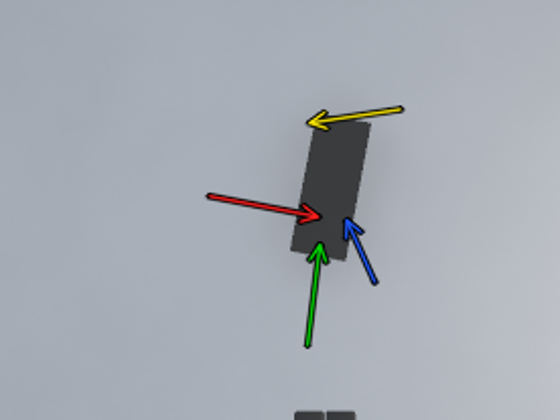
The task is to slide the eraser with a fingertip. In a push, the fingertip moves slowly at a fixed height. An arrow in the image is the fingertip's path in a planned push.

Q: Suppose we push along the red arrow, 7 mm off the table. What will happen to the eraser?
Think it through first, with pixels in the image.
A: The push goes from (209, 196) to (317, 216).
In the image, it goes mostly right.
The center of mass is at (330, 187).
The push's line passes below the center of mass.
Pushing right, below the center of mass, turns it counterclockwise.
Answer: It slides, and turns counterclockwise by about 25° (seen from above).
